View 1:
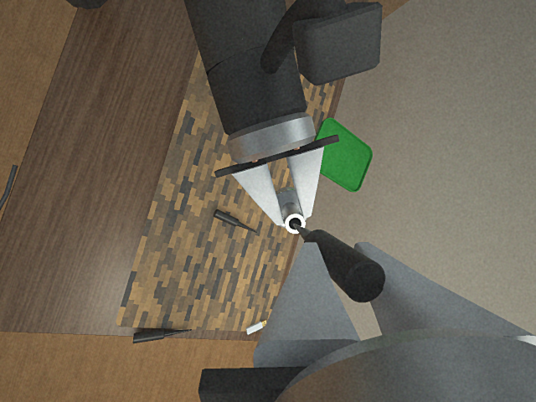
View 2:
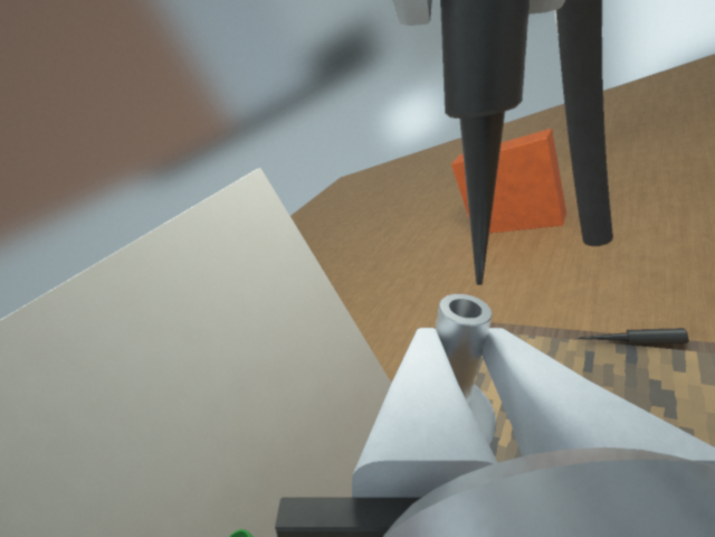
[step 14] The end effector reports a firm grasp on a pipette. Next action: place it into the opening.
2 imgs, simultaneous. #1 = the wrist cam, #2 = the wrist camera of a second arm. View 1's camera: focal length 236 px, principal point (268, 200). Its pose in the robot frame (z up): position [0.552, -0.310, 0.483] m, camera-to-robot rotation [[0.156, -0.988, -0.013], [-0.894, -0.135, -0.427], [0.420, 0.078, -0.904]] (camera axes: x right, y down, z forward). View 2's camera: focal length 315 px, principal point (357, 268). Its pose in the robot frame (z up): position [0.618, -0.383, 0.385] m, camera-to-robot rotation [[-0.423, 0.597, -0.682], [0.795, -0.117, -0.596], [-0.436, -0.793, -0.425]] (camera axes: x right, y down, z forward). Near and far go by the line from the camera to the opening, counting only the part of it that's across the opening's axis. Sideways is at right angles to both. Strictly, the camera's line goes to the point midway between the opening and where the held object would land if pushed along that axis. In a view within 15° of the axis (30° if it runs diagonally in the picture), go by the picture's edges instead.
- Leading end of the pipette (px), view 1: (294, 224)
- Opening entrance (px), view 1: (295, 223)
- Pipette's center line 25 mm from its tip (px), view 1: (303, 232)
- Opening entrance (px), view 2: (465, 308)
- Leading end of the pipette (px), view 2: (479, 283)
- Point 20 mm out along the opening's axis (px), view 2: (475, 258)
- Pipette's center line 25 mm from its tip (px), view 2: (480, 211)
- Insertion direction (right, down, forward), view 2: [0.00, 0.86, 0.50]
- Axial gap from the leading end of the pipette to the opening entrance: 12.7 mm
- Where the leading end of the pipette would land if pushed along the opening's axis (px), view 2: (472, 314)
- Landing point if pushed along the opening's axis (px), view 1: (292, 220)
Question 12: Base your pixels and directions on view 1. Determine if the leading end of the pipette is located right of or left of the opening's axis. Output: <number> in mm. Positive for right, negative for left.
-1.1
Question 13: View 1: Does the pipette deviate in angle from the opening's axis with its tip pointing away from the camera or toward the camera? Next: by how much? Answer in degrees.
0.1° toward
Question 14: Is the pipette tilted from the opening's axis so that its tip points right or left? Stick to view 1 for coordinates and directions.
Left
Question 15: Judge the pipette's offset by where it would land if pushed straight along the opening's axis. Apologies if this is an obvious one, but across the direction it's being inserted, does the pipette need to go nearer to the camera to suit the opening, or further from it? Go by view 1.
further
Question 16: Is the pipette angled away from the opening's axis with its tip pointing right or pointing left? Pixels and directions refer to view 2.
Right
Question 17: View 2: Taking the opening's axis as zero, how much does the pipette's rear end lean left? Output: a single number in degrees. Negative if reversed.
9.3
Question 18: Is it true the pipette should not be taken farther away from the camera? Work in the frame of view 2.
No
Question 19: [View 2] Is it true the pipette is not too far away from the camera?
Yes
